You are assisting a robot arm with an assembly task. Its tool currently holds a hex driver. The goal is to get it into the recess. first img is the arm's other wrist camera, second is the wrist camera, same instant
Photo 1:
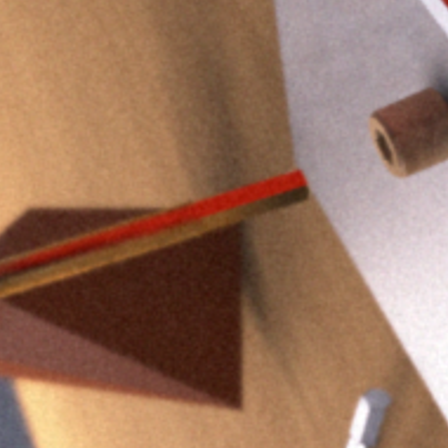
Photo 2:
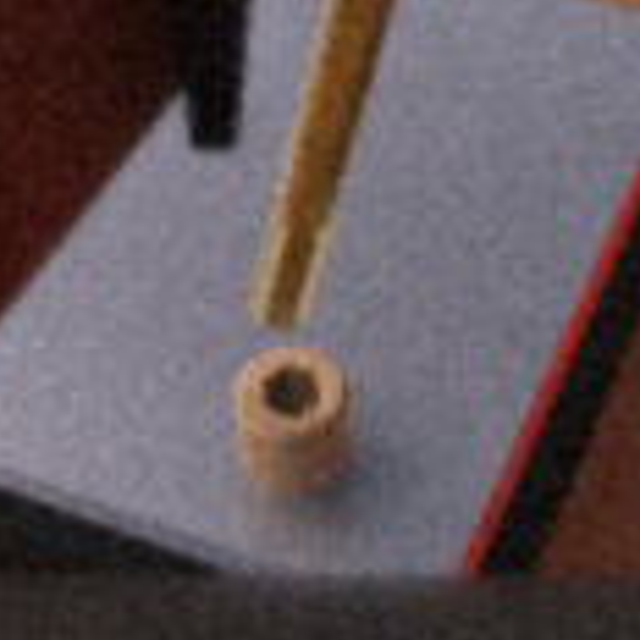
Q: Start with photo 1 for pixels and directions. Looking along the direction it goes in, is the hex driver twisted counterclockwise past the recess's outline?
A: Yes.
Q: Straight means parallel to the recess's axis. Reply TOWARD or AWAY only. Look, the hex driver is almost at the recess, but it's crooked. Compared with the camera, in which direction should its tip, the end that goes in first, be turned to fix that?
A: TOWARD
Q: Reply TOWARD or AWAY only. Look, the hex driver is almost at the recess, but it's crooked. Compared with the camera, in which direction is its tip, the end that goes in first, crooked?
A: AWAY
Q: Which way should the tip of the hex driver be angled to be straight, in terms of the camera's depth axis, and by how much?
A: Toward the camera, 11°
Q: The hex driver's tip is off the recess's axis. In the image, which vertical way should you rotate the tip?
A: Up
